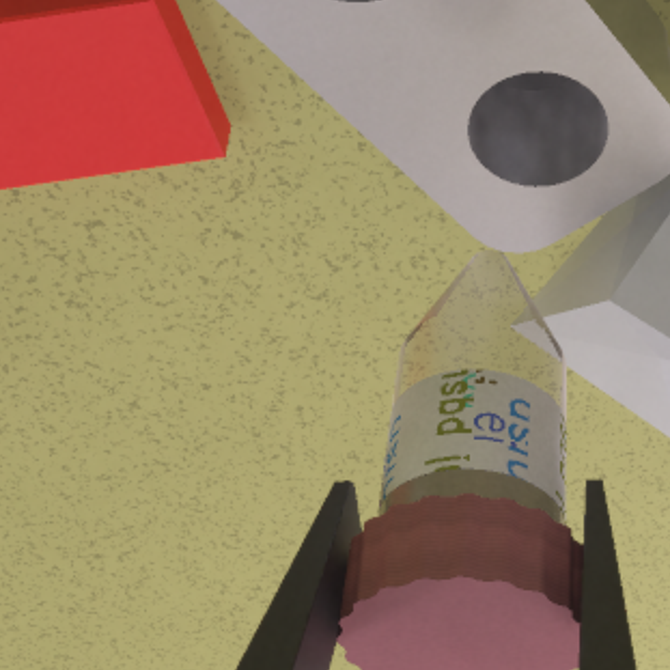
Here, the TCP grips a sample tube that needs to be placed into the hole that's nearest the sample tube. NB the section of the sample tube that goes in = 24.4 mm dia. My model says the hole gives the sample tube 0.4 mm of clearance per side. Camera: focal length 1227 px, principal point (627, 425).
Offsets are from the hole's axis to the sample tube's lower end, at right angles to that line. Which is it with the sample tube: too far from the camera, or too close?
Too close to the camera, 3.2 mm.
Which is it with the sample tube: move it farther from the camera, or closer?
Move it farther from the camera, 3.2 mm.
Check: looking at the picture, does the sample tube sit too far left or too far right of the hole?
Too far left
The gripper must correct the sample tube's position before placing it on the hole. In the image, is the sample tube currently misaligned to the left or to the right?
To the left
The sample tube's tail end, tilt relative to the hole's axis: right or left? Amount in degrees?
Left, 4 degrees
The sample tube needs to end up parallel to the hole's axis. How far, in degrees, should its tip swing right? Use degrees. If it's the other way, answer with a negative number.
-4
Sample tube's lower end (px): (490, 264)
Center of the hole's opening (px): (538, 131)
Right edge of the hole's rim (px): (608, 129)
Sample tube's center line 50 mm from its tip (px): (471, 526)
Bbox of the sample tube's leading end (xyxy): [470, 250, 509, 278]
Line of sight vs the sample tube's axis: 43 degrees
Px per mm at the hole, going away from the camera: 4.6
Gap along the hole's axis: 37.2 mm
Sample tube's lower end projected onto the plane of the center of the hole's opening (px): (486, 118)
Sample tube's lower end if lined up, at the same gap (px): (548, 276)
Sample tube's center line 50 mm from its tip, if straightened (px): (497, 527)
